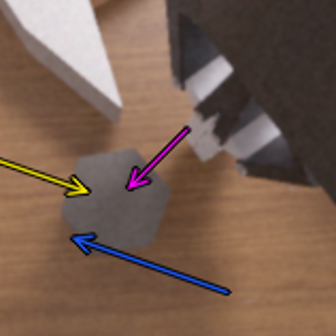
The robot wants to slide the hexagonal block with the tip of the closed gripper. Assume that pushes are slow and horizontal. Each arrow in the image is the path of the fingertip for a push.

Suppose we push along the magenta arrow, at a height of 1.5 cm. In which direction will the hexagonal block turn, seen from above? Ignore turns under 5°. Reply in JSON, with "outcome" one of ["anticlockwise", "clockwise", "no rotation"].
{"outcome": "no rotation"}
